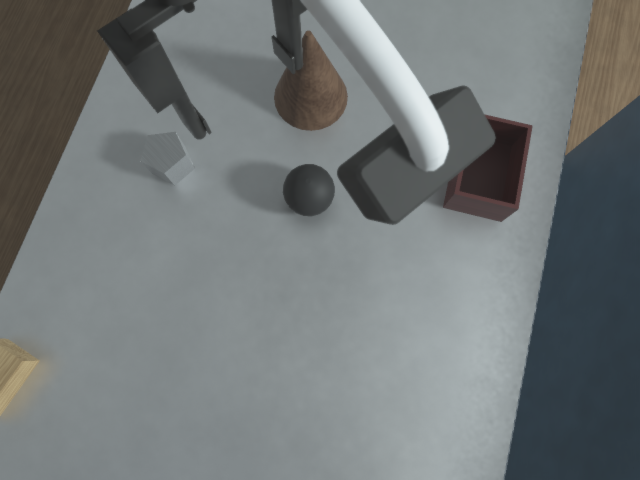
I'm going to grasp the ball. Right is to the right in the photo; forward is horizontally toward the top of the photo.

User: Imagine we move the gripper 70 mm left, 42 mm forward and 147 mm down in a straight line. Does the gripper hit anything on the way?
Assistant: No
